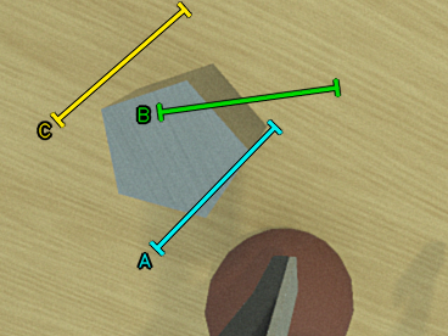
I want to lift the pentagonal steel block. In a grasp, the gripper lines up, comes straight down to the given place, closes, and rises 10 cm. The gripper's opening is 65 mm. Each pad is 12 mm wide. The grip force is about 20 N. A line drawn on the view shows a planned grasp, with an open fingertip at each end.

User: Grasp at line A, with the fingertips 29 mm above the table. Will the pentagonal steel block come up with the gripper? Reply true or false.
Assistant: false
